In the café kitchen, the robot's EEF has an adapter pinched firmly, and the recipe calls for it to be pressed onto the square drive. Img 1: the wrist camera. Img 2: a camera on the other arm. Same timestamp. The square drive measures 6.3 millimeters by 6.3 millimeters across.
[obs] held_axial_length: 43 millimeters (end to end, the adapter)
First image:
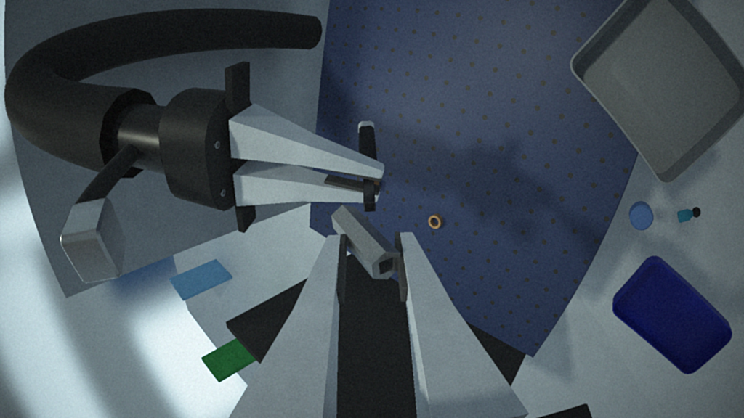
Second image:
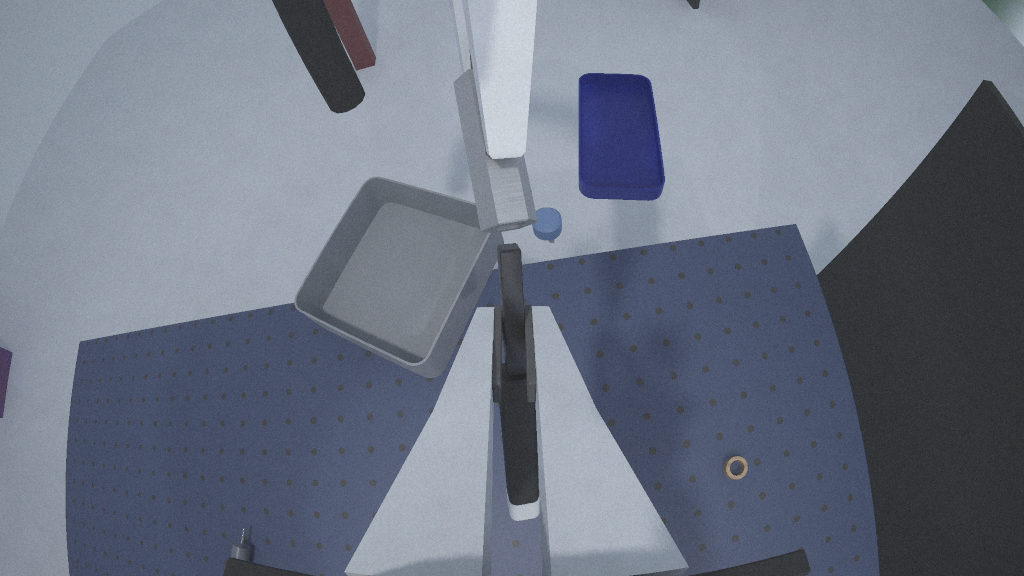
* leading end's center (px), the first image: (344, 217)
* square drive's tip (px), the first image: (369, 207)
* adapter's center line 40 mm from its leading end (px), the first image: (383, 261)
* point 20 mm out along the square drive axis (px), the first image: (370, 231)
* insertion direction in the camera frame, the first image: [-0.02, -0.56, 0.83]
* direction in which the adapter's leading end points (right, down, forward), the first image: [-0.45, -0.43, 0.78]
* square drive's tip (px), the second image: (508, 246)
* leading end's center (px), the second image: (509, 227)
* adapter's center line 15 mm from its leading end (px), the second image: (498, 171)
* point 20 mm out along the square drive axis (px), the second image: (504, 178)
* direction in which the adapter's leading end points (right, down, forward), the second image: [0.19, 0.98, -0.02]
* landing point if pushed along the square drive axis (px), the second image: (511, 262)
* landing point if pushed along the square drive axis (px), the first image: (344, 206)
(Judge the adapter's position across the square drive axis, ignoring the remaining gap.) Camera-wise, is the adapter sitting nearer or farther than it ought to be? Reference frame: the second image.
nearer
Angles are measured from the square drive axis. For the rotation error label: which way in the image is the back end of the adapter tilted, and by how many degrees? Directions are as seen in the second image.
Left, 8°
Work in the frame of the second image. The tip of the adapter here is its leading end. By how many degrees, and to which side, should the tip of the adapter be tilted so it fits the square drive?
8° to the left
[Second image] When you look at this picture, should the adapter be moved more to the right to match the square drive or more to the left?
left
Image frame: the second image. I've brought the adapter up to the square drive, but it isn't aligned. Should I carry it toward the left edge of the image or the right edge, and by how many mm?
The left edge, 0.6 mm
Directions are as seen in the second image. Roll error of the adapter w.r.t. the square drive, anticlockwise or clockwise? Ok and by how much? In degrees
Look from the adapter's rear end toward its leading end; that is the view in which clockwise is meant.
anticlockwise, 2°
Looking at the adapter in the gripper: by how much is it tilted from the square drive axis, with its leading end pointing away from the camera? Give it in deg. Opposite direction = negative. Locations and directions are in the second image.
-25
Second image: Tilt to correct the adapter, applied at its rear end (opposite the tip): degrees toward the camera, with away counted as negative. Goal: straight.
25°
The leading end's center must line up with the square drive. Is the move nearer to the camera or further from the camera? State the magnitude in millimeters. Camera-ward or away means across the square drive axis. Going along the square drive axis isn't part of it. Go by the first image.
further, 0.5 mm
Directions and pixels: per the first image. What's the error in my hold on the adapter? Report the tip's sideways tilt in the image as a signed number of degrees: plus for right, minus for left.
-26°
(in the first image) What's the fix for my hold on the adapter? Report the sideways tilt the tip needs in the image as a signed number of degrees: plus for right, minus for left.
26°
